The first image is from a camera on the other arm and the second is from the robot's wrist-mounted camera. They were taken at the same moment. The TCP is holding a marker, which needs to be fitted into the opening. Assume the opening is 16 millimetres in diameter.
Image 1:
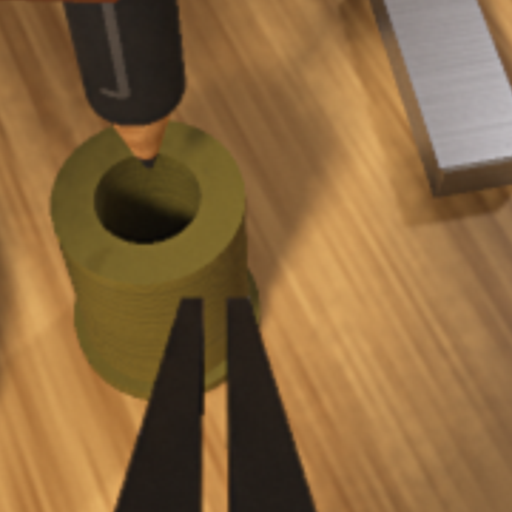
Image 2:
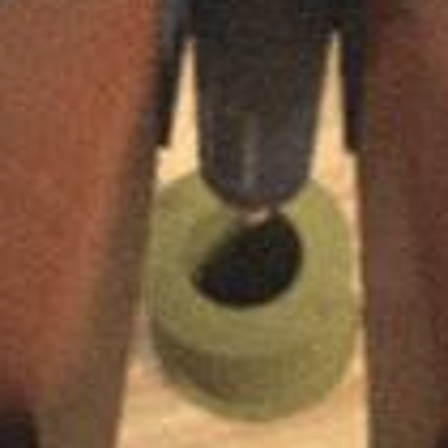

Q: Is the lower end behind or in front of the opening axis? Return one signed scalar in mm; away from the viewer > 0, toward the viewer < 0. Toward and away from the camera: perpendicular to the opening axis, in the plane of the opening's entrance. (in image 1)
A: -1.8
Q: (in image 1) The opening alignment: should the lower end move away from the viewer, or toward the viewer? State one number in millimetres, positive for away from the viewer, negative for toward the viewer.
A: 1.8
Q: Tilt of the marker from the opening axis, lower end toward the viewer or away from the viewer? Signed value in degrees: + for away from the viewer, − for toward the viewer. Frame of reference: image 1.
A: 3
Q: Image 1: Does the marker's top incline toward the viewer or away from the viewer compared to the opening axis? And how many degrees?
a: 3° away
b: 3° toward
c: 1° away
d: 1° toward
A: b
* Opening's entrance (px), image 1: [147, 197]
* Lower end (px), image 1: [149, 165]
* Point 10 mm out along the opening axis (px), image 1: [140, 159]
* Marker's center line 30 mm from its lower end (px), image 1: [125, 29]
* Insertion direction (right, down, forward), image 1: [0.04, 0.48, 0.88]
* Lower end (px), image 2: [252, 219]
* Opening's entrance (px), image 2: [243, 254]
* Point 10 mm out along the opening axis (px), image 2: [239, 229]
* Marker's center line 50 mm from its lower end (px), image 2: [262, 24]
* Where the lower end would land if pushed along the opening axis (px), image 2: [256, 245]
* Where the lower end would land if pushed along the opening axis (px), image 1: [156, 206]
